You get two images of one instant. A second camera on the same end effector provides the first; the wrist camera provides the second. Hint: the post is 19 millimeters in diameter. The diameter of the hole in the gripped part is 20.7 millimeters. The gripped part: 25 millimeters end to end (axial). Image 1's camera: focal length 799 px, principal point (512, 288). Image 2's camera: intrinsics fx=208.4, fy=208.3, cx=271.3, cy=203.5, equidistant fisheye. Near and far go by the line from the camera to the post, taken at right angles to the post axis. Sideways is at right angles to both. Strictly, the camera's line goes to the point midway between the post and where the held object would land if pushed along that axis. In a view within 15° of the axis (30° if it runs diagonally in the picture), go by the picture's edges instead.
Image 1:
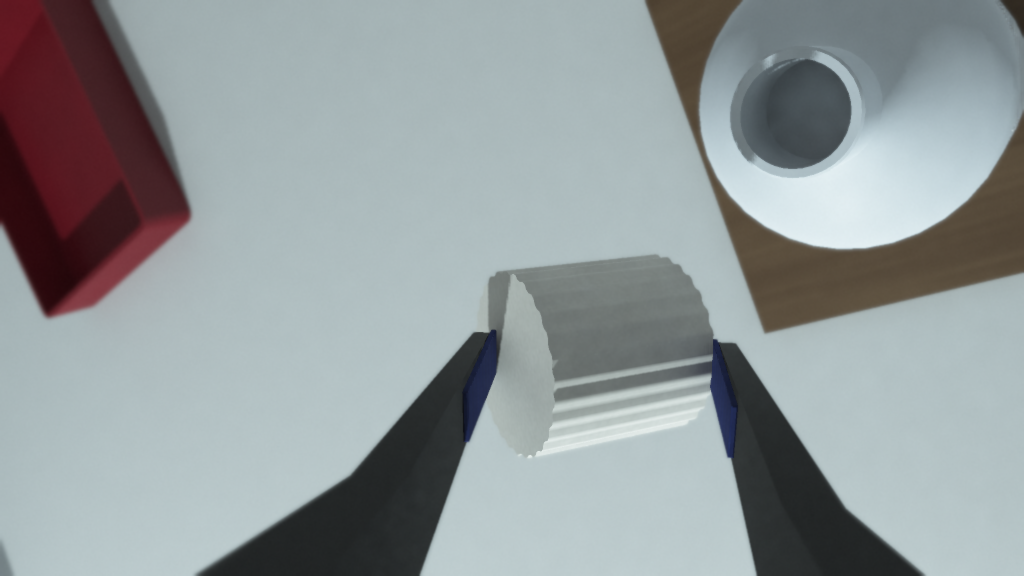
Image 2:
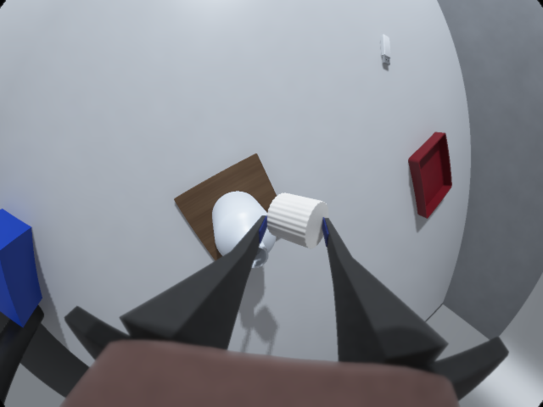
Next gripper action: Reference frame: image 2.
Swing the gripped part's back end 32° left, pivoting on its leading end. Move the gripped part 13.9 mm left and 34.0 mm down in the image. Then slide it straight on.
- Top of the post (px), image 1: (793, 114)
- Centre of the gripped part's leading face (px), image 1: (660, 340)
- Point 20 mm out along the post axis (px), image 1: (751, 125)
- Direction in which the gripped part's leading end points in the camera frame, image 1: [0.91, -0.11, 0.40]
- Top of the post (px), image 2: (255, 257)
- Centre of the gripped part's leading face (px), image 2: (280, 214)
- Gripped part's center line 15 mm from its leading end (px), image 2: (301, 220)
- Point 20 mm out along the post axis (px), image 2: (263, 273)
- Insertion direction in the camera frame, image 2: [-0.31, -0.29, 0.91]
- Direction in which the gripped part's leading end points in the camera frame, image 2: [-0.77, -0.20, 0.61]
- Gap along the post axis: 10.8 mm
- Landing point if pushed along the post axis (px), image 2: (275, 209)
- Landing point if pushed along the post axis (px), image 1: (686, 321)
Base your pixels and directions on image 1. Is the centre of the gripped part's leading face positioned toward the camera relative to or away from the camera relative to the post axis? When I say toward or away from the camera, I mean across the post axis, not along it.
Away
